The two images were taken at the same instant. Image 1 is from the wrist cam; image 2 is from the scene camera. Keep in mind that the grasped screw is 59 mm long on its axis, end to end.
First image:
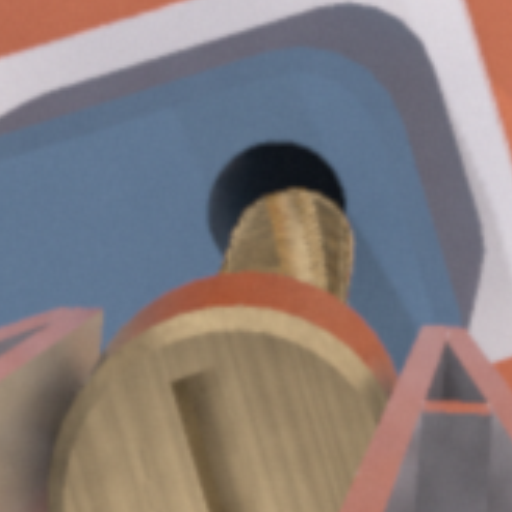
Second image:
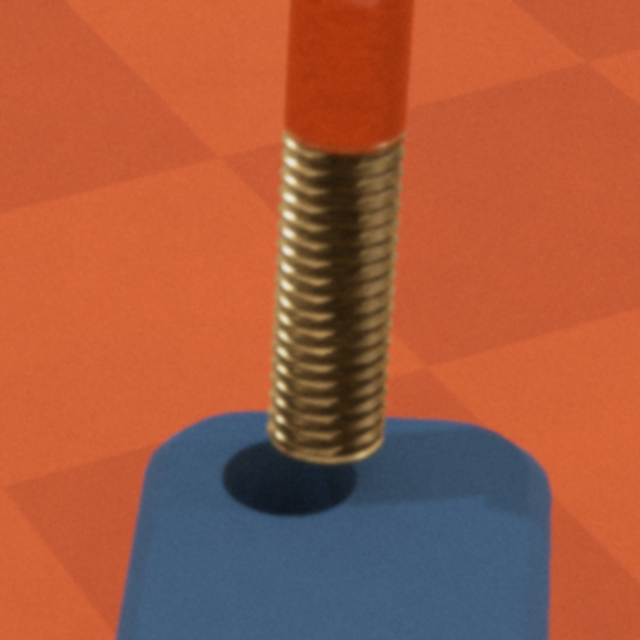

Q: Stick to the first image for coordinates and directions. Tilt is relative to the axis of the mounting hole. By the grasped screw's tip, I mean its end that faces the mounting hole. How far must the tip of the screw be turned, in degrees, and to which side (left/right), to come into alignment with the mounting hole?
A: 4 degrees, right

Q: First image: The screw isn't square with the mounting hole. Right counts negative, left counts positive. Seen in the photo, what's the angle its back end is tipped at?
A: -4°

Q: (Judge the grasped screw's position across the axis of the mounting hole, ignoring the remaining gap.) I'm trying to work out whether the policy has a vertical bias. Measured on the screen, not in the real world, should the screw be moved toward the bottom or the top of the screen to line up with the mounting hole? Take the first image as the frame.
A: Top

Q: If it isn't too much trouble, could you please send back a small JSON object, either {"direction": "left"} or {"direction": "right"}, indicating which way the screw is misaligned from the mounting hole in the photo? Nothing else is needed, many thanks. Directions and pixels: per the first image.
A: {"direction": "right"}

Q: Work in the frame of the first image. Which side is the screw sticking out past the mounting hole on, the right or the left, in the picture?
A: right
